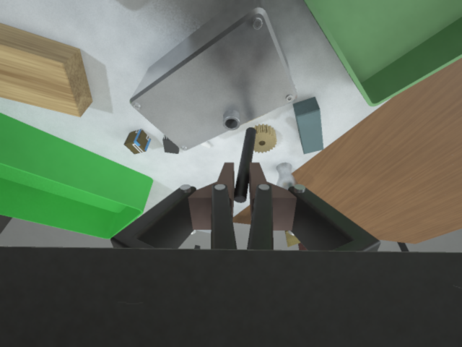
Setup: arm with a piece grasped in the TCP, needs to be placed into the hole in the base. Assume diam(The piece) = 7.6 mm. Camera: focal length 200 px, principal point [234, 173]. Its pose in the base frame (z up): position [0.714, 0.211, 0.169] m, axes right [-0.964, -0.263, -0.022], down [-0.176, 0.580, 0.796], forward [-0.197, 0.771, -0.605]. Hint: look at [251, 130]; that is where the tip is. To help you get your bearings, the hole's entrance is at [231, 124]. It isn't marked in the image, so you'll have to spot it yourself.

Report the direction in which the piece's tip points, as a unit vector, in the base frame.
[-0.14, -0.04, -0.99]

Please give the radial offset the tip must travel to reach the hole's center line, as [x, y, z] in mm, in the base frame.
[15.2, -1.4, 0.0]

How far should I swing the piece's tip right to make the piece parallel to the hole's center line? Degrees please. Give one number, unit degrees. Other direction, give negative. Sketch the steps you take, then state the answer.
Tip at [251, 130]
50 mm back along its center line: [241, 188]
If it were straight, that would be at [253, 189]
The difference has a component of 12.3 px left
At about 1.75 px/mm, that's 12.3 / 1.75 = 7.0 mm
Its tail end leans asin(7.0 / 50) = 8° that way, so its tip points right
=> -8

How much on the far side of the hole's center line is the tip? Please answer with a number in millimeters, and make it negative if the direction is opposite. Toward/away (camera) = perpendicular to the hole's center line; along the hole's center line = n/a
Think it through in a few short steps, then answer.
Tip at [251, 130], hole at [231, 124]
Gap along the axis ≈ 0.6 mm
Pushed straight in, it lands at [251, 130]
Its miss has a component of 6.4 px farther from the camera
Scale that way ≈ 1.11 px/mm
Offset = 6.4 / 1.11 = 5.8 mm
=> 5.8

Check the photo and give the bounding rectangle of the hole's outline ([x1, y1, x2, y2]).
[225, 119, 237, 128]

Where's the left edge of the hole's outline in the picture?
[225, 124]

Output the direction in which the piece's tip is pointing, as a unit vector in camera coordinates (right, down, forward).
[0.16, -0.79, 0.60]
